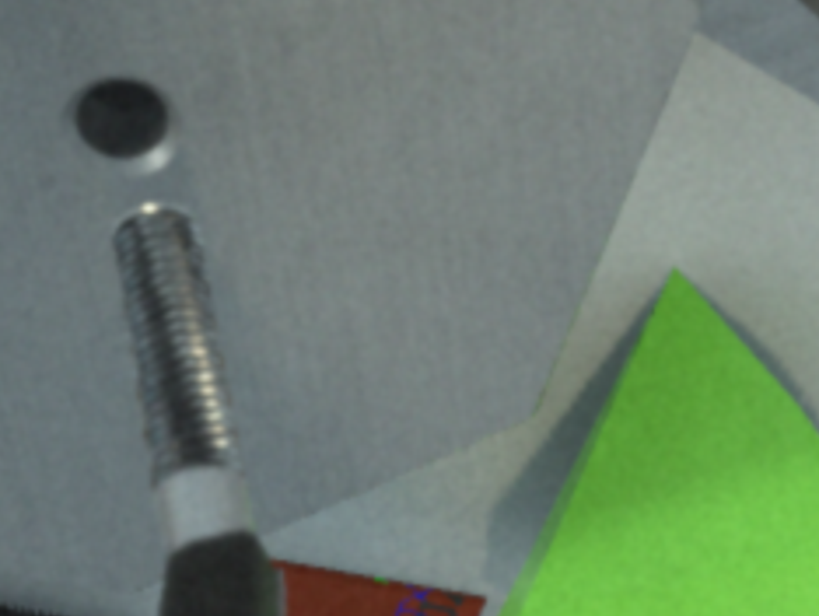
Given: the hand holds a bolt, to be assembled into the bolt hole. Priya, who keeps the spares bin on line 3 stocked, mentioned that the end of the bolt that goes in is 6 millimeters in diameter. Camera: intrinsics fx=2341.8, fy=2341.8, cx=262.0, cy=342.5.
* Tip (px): (153, 226)
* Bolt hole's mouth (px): (121, 127)
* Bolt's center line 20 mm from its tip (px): (199, 488)
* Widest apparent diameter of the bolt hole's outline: 94 px
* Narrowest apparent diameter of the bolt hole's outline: 78 px
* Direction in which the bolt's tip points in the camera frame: [-0.17, -0.84, 0.51]

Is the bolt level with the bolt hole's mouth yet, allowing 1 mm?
No
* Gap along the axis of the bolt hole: 1.19 cm
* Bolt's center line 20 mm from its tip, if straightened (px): (140, 421)
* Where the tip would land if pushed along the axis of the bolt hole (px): (160, 128)

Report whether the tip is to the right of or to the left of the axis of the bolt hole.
Right

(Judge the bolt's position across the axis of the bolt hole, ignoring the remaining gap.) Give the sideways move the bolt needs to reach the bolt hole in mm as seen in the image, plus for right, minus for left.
-2.7 mm

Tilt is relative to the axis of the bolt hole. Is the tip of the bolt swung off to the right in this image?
No.

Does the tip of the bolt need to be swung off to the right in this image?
Yes.

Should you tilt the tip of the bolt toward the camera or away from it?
away
